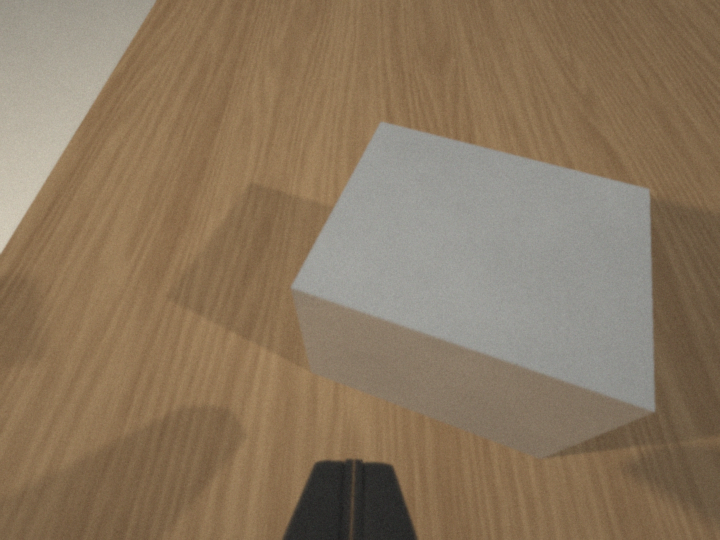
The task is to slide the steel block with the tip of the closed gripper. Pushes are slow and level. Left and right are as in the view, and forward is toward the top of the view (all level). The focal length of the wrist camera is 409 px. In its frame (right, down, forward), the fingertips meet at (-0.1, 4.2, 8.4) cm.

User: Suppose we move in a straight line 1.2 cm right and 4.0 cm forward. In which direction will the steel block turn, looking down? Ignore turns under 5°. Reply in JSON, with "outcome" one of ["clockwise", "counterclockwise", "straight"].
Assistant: {"outcome": "clockwise"}

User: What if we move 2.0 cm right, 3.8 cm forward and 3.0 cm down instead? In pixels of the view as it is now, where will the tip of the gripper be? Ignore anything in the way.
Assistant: (417, 353)

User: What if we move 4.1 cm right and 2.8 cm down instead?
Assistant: (507, 488)

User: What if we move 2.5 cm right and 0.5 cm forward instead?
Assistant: (470, 450)
